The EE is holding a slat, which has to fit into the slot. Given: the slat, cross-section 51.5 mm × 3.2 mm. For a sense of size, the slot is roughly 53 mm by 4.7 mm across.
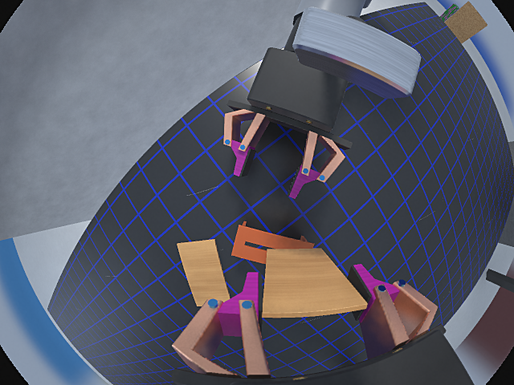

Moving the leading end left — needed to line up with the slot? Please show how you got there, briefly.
Leading end at (294, 250), slot at (271, 250)
Gap along the axis ≈ 7.8 mm
Pushed straight in, it lands at (293, 247)
Its miss has a component of 21.8 px right
Scale that way ≈ 1.03 px/mm
Offset = 21.8 / 1.03 = 21.2 mm
=> Yes

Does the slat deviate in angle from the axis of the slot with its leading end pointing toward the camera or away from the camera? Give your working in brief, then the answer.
If it were straight, the slat would be seen about 23° from end-on
It's seen about 20° from end-on
Its rear end leans 23 - 20 = 3° toward the camera, so its leading end points away from the camera
=> Away

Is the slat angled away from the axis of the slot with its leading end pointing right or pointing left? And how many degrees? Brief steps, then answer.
Leading end at (294, 250)
50 mm back along its center line: (302, 272)
If it were straight, that would be at (305, 274)
The difference has a component of 2.0 px left
At about 1.45 px/mm, that's 2.0 / 1.45 = 1.4 mm
Its rear end leans asin(1.4 / 50) = 2° that way, so its leading end points right
=> Right, 2°

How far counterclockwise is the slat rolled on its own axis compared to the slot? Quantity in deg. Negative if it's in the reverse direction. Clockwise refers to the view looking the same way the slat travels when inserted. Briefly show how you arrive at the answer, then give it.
Across its leading end, its midline runs from (267, 250) to (320, 249)
Matched to the slot, that would run from (268, 243) to (319, 256)
So it's rolled about 15° counterclockwise
=> 15

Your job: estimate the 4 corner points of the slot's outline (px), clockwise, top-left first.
(245, 241), (297, 253), (296, 258), (244, 245)

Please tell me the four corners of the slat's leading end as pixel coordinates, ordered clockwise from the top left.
(267, 248), (321, 248), (320, 251), (267, 252)

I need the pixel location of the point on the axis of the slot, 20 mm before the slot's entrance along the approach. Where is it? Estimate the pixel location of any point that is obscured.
(272, 258)

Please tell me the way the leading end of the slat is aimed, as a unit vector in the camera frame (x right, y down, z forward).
[0.07, 0.00, 1.00]

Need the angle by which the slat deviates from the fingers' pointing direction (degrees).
18°

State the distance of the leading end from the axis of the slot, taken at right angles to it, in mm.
21.6 mm
